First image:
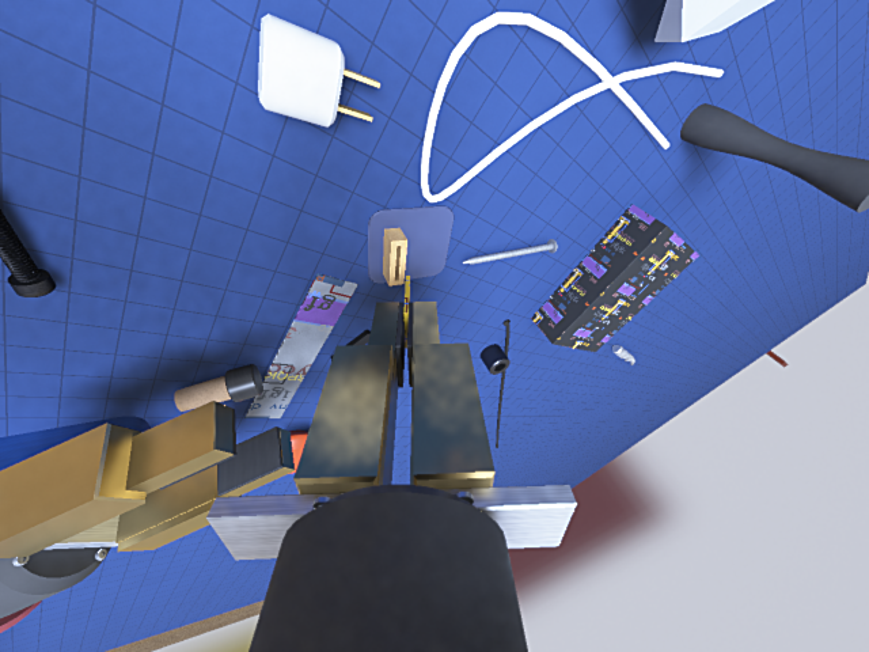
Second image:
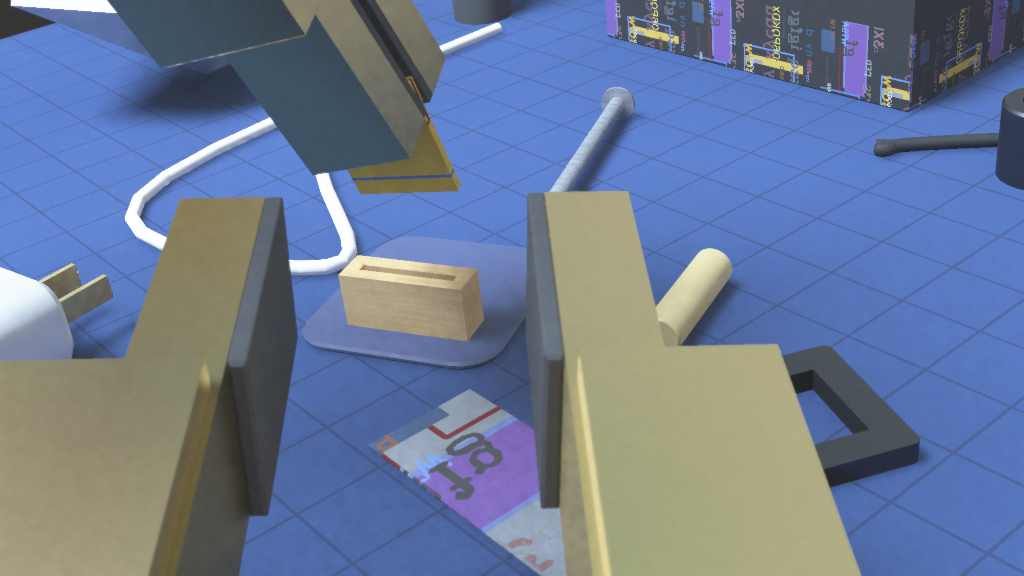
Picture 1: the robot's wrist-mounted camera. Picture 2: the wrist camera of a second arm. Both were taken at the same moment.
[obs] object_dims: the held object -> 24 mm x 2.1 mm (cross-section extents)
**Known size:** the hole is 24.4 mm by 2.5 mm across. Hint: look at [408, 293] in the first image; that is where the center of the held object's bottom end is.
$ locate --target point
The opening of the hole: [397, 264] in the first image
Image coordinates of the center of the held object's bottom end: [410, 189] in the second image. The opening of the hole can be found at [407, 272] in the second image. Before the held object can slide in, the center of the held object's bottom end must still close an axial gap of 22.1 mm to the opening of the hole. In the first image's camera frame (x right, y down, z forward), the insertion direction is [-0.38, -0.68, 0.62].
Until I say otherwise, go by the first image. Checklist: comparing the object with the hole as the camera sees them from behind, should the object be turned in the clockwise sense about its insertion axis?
Yes
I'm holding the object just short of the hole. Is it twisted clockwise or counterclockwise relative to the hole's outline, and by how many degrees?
Counterclockwise, 4.9 degrees.
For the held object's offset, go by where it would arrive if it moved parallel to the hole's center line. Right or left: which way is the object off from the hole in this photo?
It's off to the left.
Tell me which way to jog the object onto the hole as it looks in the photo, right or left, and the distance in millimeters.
Right, 3 millimeters
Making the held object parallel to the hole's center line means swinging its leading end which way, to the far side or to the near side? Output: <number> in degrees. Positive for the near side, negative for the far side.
+12.9
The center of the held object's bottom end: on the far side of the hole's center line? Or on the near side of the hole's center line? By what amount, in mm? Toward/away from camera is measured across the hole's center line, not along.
4 mm to the far side
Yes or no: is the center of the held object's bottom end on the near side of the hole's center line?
No
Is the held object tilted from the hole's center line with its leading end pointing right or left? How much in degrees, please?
17.3° right
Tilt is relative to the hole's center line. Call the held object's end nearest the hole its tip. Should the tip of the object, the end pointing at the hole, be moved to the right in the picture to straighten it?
No
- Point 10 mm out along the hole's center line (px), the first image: [403, 273]
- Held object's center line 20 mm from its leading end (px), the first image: [407, 316]
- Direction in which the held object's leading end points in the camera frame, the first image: [-0.03, -0.66, 0.75]
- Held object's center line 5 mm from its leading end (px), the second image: [402, 174]
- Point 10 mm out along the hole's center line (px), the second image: [401, 234]
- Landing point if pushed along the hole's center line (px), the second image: [423, 276]
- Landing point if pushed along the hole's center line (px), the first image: [396, 270]
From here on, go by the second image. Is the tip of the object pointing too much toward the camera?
No
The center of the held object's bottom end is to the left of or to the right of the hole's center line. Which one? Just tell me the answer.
Right
